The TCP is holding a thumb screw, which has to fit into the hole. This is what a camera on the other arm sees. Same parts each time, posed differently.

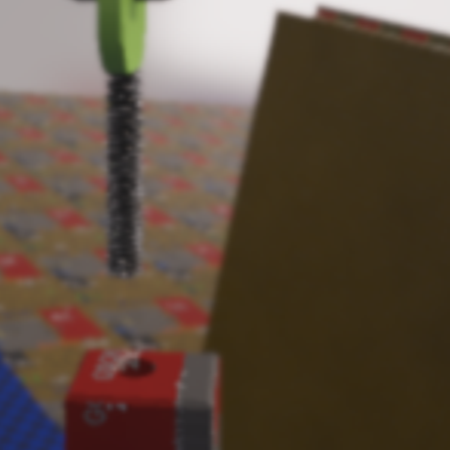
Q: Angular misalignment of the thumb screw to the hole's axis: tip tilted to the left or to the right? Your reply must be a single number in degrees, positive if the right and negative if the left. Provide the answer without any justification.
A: -1
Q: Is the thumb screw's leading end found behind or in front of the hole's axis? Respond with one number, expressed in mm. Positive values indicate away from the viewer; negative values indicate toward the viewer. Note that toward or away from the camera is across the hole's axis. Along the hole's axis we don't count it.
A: -1.7
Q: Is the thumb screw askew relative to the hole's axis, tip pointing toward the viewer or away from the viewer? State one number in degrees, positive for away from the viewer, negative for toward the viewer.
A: -3
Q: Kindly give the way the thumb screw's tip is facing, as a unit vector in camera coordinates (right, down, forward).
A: [0.00, 0.99, 0.14]

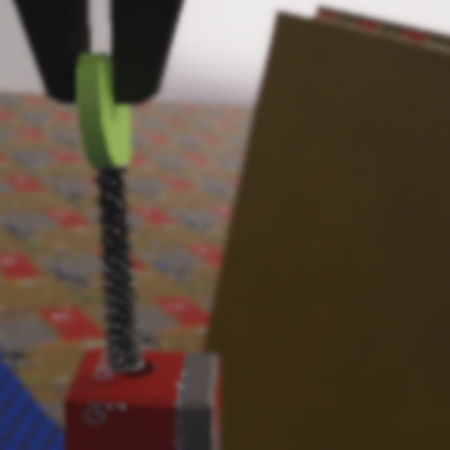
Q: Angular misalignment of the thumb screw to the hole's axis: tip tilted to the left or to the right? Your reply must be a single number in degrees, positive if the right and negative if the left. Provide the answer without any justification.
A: 3
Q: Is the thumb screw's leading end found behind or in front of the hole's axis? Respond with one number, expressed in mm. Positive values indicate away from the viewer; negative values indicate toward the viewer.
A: -4.3
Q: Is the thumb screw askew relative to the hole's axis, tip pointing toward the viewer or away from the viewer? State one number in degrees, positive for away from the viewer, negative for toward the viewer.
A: -16
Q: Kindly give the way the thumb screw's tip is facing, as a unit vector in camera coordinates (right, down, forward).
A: [0.08, 0.99, -0.10]

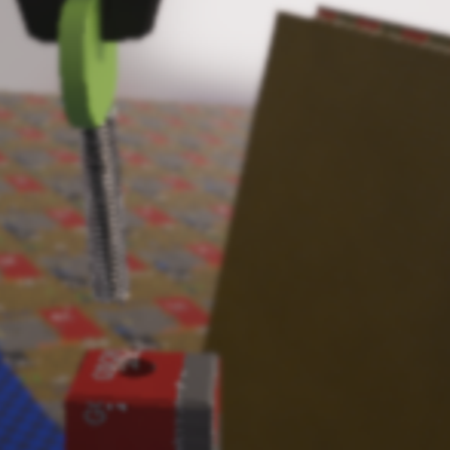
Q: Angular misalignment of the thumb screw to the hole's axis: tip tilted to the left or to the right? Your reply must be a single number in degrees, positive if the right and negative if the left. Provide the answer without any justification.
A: 3
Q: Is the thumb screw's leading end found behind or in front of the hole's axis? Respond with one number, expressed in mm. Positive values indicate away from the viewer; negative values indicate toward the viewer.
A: 1.2
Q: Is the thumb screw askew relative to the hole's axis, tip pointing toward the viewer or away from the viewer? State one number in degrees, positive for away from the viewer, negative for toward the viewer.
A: 12
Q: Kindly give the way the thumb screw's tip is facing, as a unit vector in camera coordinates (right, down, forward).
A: [0.06, 0.92, 0.39]

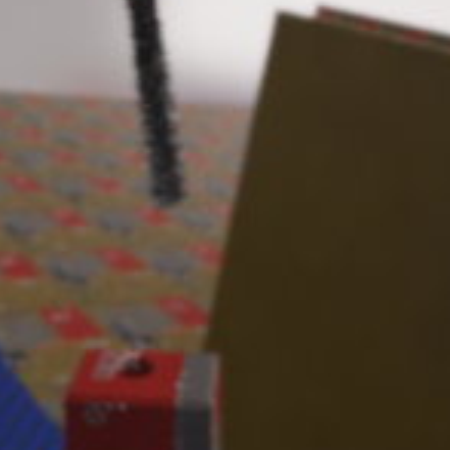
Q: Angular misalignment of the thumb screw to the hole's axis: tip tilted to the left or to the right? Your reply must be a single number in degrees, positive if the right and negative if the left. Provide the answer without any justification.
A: 8
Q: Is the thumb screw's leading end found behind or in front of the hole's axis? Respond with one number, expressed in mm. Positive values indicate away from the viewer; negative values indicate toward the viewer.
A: -5.1
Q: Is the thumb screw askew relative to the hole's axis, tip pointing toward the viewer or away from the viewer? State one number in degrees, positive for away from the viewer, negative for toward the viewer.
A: -2
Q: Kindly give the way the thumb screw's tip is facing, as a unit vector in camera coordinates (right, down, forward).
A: [0.15, 0.98, 0.14]
